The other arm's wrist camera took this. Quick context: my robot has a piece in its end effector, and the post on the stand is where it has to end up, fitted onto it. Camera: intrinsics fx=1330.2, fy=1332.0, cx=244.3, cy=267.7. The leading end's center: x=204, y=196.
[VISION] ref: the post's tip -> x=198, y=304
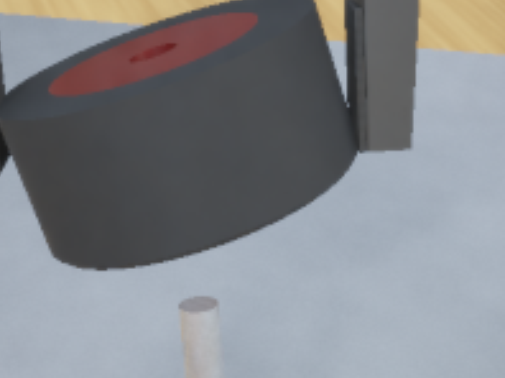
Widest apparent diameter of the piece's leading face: 325 px
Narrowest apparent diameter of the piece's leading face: 96 px
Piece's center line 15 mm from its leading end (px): x=167, y=92
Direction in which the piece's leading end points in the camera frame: [0.31, 0.88, 0.35]
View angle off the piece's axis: 73°
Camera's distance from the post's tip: 17.8 cm
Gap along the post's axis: 13.0 mm
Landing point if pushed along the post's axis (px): x=212, y=286
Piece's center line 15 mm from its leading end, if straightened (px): x=194, y=87
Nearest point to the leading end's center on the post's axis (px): x=189, y=212
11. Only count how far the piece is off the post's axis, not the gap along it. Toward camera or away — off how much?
5.7 mm away from the camera.
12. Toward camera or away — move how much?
5.7 mm toward the camera.
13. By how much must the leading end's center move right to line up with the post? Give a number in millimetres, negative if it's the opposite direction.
-2.1
